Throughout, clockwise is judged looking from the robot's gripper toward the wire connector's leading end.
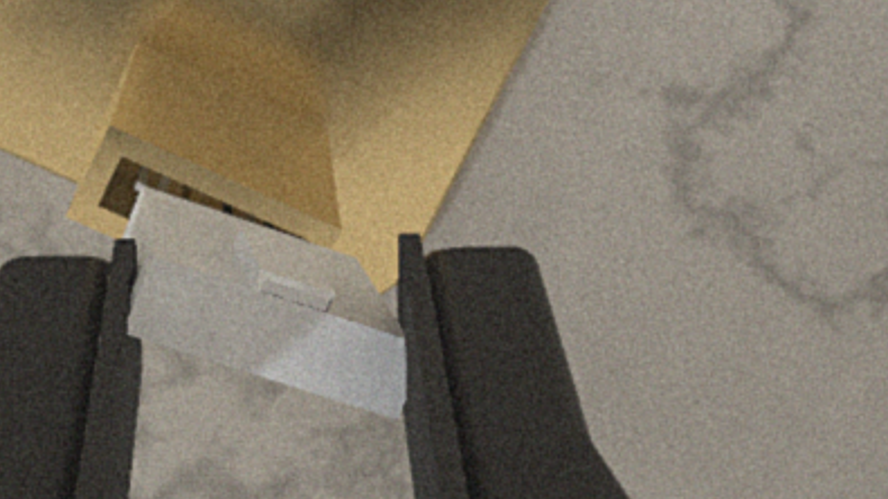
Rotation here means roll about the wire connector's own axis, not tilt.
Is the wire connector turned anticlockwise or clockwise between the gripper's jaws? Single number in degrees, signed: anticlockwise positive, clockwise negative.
-22
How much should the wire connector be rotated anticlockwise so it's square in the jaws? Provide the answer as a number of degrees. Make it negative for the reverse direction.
22
